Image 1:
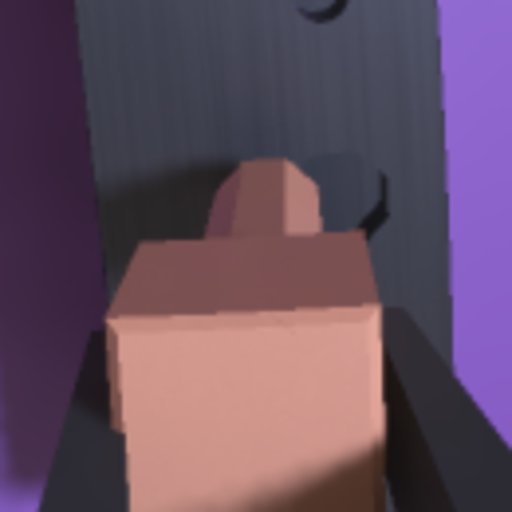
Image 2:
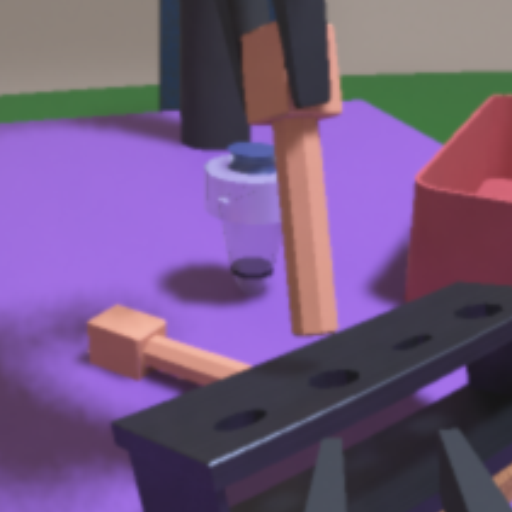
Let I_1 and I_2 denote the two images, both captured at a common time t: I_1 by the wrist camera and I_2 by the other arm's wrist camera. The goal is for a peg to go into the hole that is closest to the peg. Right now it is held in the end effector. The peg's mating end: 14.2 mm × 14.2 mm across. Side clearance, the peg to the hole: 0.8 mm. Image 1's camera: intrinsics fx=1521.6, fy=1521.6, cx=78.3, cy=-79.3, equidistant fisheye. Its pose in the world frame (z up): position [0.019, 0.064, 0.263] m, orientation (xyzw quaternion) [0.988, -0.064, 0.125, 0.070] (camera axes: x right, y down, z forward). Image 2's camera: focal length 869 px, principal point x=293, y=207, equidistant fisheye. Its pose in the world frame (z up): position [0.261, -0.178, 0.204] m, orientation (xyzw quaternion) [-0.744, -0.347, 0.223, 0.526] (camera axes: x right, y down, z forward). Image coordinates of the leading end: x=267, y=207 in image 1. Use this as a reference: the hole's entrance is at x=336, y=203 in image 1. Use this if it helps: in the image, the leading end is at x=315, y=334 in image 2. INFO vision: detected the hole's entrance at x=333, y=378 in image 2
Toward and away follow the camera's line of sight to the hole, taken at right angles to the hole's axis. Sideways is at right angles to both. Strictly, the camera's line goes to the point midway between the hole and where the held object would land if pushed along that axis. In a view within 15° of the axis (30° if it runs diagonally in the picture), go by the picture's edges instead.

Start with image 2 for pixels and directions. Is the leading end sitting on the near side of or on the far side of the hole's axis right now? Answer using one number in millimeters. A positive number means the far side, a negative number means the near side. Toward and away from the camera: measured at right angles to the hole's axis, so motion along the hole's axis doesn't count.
11.6
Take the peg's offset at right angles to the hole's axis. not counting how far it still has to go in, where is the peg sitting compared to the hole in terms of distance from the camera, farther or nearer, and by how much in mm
farther, 11.6 mm
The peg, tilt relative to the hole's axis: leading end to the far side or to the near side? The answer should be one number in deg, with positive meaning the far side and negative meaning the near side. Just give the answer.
-10
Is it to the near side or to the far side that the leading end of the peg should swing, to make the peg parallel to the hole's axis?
far side
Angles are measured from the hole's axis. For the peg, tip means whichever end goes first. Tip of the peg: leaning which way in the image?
Left
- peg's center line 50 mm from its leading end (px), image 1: x=260, y=296
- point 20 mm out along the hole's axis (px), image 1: x=355, y=251
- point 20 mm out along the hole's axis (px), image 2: x=323, y=316
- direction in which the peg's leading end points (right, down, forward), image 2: [0.09, 0.99, -0.04]
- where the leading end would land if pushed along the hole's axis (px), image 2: x=320, y=368
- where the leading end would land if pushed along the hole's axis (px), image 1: x=260, y=181
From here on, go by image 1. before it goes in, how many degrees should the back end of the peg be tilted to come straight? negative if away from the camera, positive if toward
-10°
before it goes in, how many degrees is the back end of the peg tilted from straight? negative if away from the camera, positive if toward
+10°
